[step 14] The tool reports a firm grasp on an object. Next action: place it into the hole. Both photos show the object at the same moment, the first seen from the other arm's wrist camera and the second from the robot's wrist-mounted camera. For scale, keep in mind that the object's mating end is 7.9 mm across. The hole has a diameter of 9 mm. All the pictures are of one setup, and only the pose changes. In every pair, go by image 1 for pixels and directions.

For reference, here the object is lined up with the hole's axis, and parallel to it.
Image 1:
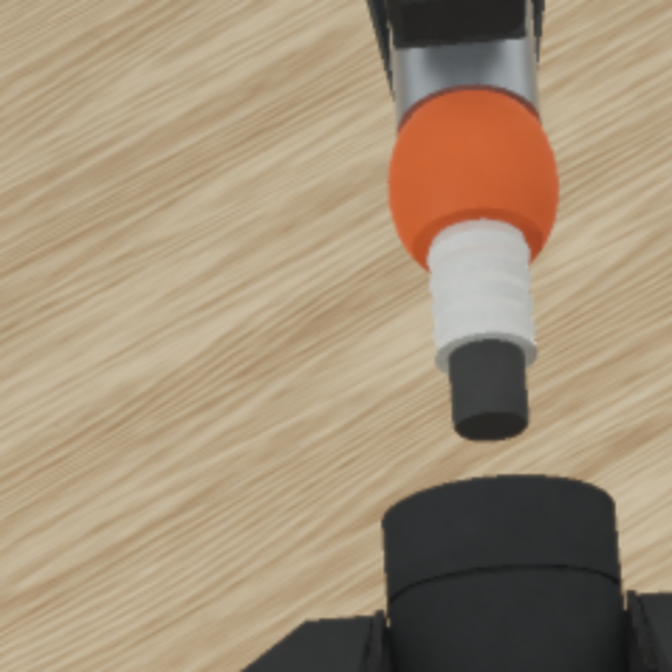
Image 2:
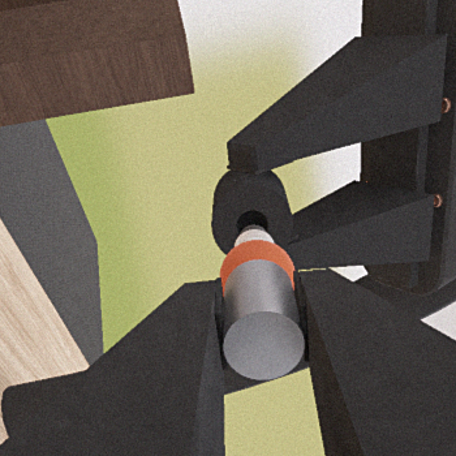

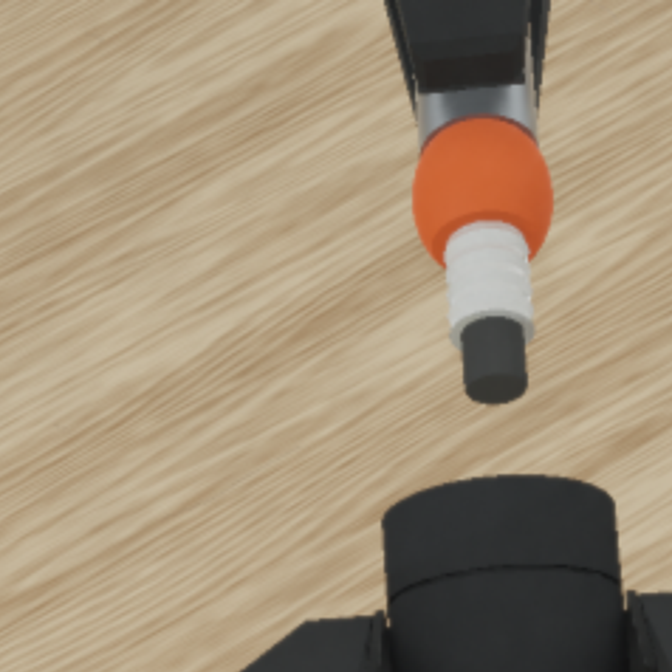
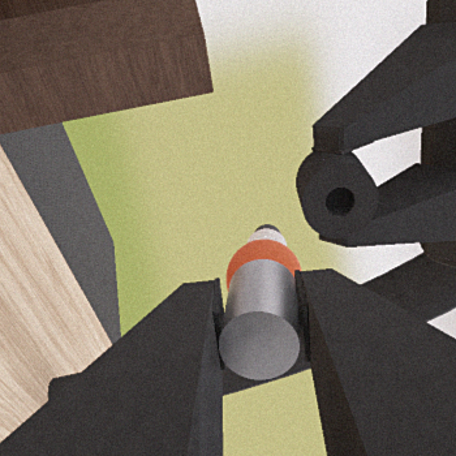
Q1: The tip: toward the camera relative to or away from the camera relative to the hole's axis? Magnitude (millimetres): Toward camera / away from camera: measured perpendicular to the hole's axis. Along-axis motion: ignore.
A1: Away, 24 mm

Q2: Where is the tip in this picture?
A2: (496, 389)
